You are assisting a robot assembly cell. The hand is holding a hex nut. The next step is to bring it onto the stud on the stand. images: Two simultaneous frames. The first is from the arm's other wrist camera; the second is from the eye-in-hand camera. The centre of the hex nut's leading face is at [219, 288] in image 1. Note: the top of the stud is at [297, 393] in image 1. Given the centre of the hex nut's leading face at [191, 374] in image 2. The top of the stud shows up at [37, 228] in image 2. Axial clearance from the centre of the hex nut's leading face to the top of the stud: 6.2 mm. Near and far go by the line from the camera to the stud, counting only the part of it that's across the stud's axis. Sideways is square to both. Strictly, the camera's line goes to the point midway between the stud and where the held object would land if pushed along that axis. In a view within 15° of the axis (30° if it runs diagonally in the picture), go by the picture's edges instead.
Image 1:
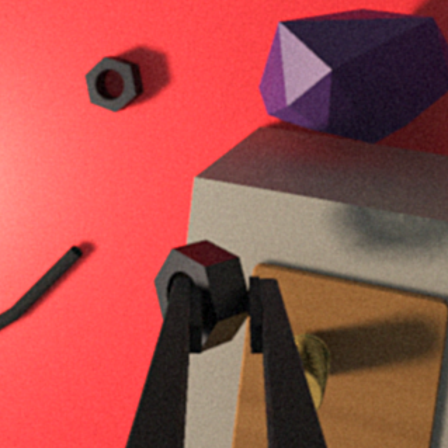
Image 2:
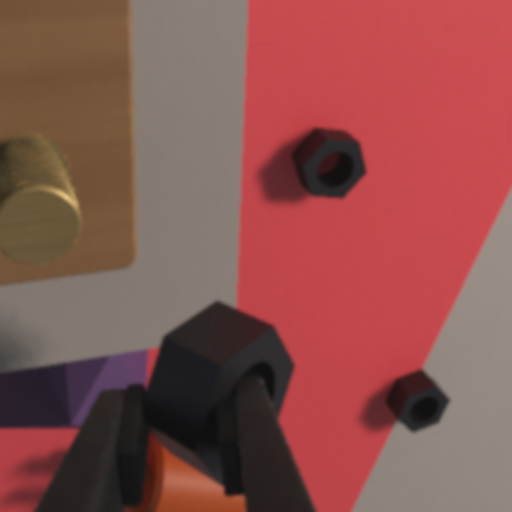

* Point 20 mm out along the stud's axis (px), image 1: [282, 443]
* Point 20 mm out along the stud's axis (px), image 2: [51, 318]
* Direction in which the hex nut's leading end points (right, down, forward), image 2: [-0.76, -0.21, 0.62]
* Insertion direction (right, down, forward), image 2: [-0.26, -0.38, 0.89]
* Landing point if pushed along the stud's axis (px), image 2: [180, 347]
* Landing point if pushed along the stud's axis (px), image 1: [226, 279]
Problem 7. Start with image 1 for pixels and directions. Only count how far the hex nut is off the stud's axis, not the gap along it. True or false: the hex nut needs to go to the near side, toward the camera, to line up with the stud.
False
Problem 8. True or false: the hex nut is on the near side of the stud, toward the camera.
True
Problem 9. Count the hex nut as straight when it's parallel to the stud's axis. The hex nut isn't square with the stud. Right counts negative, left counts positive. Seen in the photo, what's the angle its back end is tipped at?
32°
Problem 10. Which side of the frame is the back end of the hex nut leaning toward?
Left
